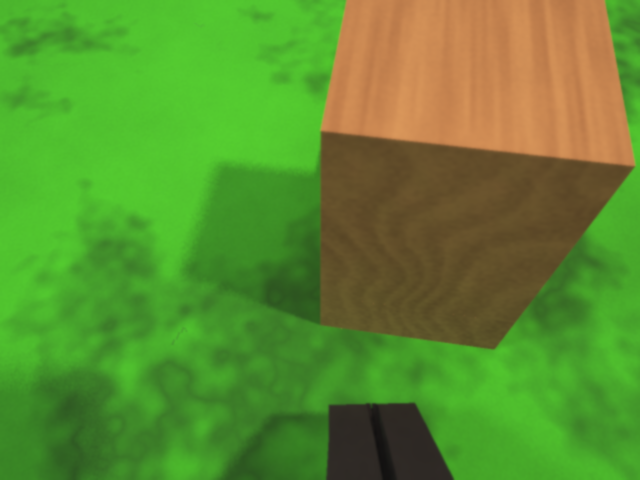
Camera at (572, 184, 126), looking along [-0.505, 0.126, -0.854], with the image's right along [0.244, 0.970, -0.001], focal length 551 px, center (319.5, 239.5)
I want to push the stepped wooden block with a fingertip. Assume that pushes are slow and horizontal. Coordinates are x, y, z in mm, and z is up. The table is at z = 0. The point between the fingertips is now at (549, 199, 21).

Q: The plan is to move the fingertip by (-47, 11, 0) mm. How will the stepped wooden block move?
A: It slides, and turns clockwise by about 10° (seen from above).

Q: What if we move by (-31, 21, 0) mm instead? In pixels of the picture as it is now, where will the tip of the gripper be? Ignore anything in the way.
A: (420, 249)
